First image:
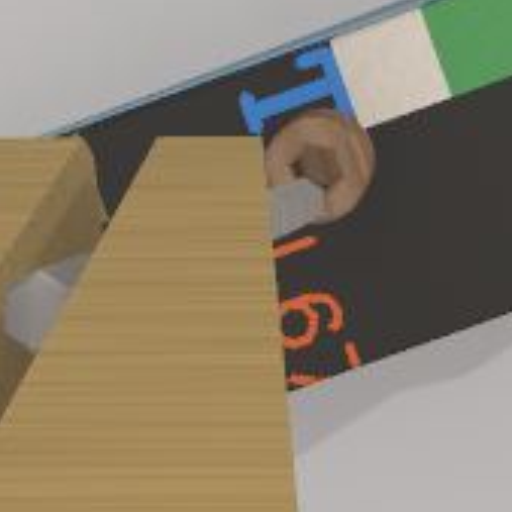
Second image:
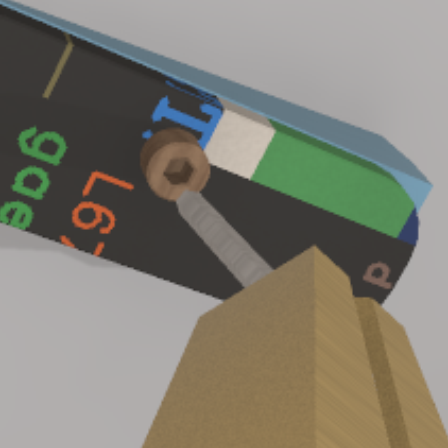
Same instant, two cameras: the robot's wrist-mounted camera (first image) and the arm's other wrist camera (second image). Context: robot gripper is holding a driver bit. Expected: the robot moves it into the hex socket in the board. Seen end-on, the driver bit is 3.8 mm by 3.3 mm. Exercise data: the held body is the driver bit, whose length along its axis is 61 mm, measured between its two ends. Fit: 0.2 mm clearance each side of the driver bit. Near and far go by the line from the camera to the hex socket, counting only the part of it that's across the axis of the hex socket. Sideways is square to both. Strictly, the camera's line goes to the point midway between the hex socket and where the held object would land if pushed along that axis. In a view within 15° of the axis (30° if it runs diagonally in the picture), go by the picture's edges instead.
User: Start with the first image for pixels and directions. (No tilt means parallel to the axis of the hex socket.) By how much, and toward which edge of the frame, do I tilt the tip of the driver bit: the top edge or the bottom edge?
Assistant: 7.0° toward the top edge

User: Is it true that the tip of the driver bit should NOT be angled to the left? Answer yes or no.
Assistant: no

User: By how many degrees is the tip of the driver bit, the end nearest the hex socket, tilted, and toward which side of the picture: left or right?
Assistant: 2.7° to the right

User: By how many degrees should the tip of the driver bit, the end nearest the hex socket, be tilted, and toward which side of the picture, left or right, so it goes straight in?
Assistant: 2.7° to the left

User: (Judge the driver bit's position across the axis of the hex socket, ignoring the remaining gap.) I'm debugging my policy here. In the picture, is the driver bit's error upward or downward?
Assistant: Downward

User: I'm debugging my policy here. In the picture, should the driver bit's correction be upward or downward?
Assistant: Upward

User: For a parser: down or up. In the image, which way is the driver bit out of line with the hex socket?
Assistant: down

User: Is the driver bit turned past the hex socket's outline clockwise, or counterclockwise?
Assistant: clockwise

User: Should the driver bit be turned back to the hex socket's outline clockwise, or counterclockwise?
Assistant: counterclockwise
